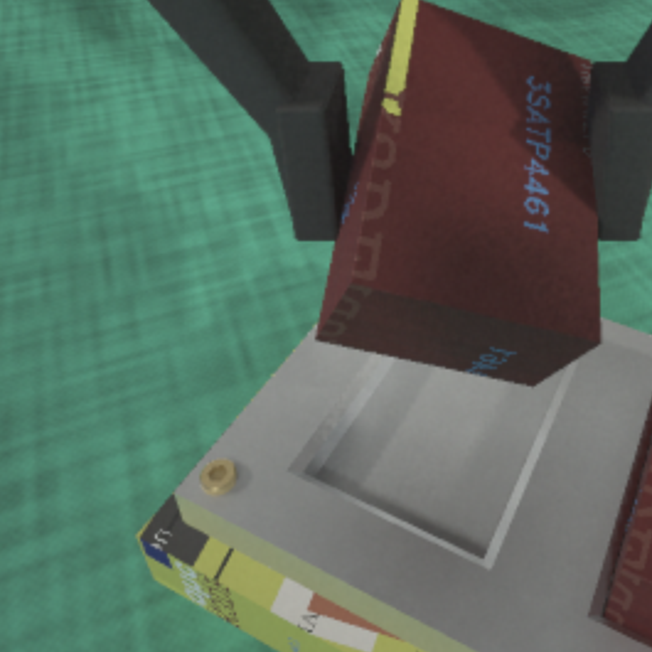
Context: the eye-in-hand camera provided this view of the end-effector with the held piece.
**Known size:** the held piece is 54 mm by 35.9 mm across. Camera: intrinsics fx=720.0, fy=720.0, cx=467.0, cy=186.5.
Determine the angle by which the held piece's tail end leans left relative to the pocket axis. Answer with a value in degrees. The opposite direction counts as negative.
-19
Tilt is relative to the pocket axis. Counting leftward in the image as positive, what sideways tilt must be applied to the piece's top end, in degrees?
19°
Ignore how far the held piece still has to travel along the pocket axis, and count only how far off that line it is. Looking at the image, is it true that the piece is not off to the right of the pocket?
Yes
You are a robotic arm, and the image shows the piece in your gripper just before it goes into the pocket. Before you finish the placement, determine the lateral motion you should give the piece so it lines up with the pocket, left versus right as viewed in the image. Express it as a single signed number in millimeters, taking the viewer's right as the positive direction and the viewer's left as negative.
+4 mm
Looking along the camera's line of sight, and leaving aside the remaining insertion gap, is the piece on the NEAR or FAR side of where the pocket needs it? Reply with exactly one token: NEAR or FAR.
FAR
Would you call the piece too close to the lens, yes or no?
No
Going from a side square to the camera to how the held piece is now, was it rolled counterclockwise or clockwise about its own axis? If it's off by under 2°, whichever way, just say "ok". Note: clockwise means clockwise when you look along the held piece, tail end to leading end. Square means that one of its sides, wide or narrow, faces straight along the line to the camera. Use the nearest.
counterclockwise
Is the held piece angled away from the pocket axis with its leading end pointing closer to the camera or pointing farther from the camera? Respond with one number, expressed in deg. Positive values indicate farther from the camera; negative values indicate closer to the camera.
20
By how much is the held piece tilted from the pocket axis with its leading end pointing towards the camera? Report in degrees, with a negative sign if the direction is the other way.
-20
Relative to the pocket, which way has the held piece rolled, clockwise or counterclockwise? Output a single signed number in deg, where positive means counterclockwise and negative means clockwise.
24
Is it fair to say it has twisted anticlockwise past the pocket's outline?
Yes
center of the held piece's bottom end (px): (444, 217)
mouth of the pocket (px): (454, 393)
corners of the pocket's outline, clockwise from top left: (434, 281), (579, 334), (484, 554), (301, 466)
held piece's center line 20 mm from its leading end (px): (489, 156)
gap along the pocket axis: 43 mm
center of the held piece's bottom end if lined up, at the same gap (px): (466, 235)
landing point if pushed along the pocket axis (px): (436, 374)
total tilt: 27°
